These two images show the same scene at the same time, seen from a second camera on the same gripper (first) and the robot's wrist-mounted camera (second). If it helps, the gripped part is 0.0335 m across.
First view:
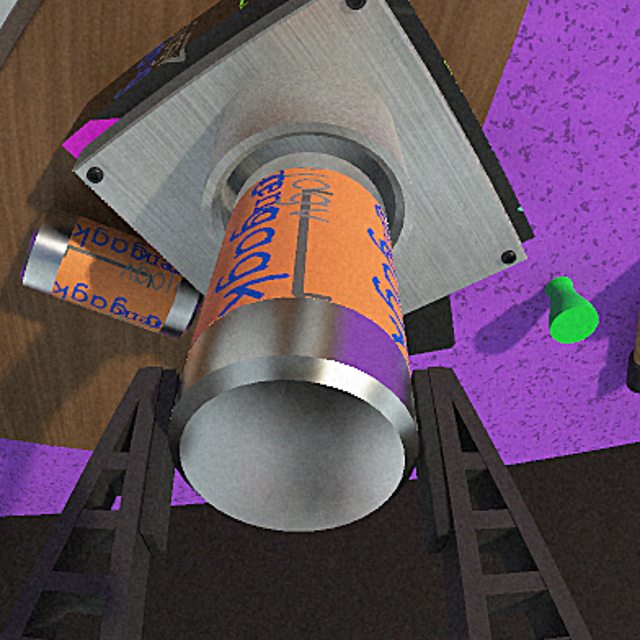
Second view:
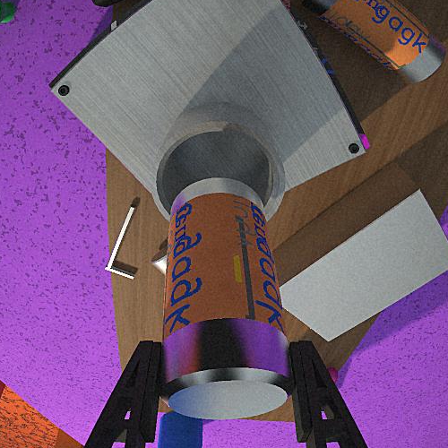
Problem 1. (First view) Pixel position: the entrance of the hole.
[308, 217]
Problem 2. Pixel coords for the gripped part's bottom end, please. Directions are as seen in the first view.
[309, 220]
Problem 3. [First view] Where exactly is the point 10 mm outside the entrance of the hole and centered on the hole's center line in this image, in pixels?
[309, 242]
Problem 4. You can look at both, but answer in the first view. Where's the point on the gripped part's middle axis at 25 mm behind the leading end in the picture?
[305, 279]
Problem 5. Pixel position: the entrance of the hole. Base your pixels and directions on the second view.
[217, 185]
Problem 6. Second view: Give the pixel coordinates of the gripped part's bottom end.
[217, 212]
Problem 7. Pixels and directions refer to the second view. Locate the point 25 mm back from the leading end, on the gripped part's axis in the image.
[219, 262]
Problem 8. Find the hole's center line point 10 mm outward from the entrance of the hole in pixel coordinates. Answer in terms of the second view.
[217, 197]
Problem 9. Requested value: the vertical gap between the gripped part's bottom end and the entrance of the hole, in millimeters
9.9
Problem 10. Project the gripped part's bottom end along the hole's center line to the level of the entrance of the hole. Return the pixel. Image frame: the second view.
[217, 199]
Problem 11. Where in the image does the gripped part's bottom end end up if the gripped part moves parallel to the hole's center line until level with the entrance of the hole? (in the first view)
[308, 195]
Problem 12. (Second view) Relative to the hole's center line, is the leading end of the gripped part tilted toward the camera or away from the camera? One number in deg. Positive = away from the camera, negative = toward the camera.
-9
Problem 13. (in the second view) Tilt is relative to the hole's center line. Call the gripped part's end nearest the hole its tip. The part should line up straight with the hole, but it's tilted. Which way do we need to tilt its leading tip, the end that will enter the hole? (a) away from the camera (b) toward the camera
a
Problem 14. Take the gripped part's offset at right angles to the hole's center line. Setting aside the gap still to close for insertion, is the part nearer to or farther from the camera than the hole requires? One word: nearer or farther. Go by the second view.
farther
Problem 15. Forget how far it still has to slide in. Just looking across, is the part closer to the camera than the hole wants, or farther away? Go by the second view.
farther away
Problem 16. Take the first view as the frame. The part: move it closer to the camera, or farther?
Farther
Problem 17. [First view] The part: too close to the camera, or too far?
Too close
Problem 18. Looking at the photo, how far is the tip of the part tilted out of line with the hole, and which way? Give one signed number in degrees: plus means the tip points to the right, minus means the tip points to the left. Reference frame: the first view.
3°
